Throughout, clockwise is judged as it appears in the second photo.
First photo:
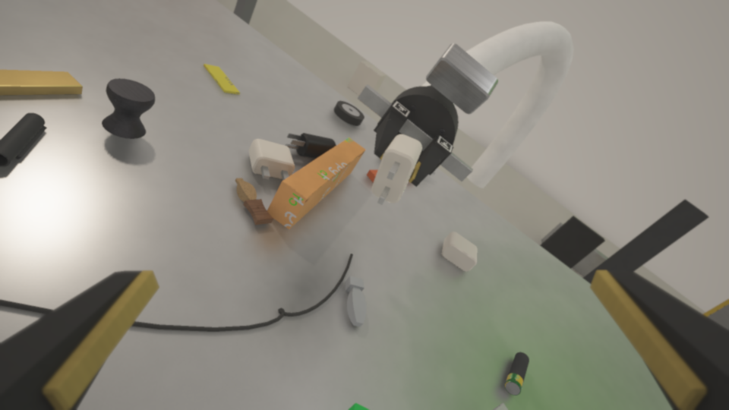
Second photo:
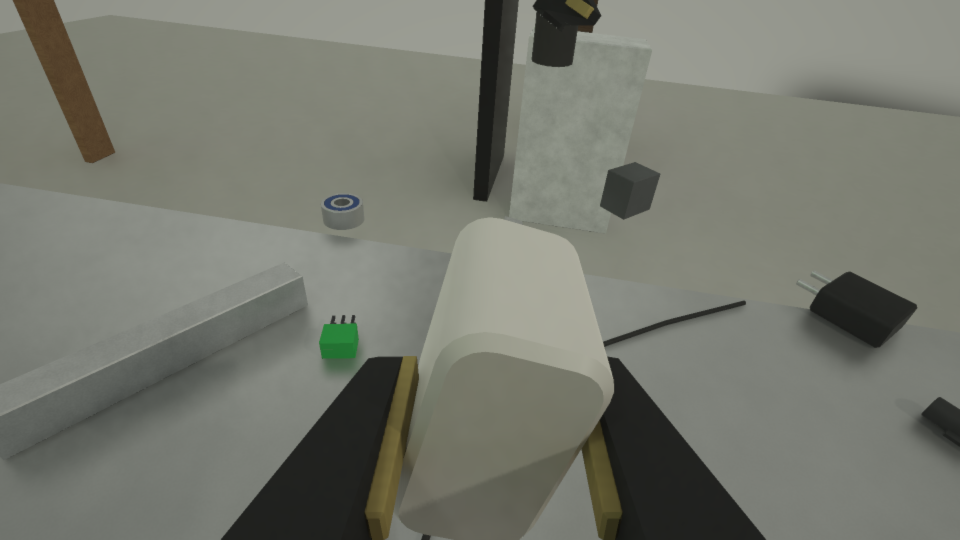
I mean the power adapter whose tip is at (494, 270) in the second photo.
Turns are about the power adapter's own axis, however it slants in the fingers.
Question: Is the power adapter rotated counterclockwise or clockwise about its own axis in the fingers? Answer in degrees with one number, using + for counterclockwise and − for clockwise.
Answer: -17
